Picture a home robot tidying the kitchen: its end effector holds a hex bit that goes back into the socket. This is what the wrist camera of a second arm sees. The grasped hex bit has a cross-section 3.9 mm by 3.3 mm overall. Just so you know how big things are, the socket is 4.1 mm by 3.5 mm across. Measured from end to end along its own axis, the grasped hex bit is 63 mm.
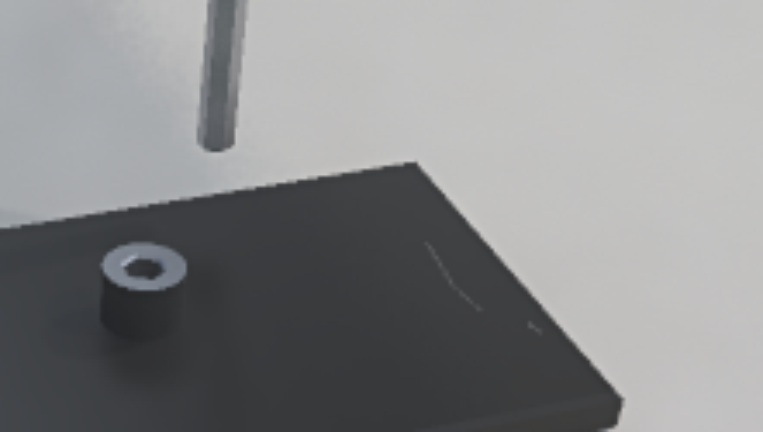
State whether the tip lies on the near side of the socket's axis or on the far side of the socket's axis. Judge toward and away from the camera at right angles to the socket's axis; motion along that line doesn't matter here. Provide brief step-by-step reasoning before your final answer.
Tip at (214,146), socket at (144,266)
Gap along the axis ≈ 1.8 mm
Pushed straight in, it lands at (213,162)
Its miss has a component of 108.3 px to the far side
Scale that way ≈ 5.37 px/mm
Offset = 108.3 / 5.37 = 20.2 mm
=> far side
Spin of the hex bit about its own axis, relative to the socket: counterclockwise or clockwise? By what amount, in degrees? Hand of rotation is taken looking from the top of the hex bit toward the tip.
Can't tell exactly from this view: somewhere between 6 deg clockwise and 31 deg counterclockwise. A closer look or another angle would help.
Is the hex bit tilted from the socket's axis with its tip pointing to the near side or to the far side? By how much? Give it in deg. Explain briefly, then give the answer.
If it were straight, the hex bit would be seen about 61° from end-on
It's seen about 69° from end-on
Its top leans 69 - 61 = 8° to the far side, so its tip points to the near side
=> 8 deg to the near side
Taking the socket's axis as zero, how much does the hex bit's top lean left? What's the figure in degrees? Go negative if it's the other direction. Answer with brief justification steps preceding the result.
Tip at (214,146)
10 mm back along its center line: (223,46)
If it were straight, that would be at (222,52)
The difference has a component of 0.6 px right
At about 10.17 px/mm, that's 0.6 / 10.17 = 0.1 mm
Its top leans asin(0.1 / 10) = 1° that way, so its tip points left
=> -1
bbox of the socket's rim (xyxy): [124, 255, 164, 277]
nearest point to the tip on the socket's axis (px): (145,250)
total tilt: 8 deg
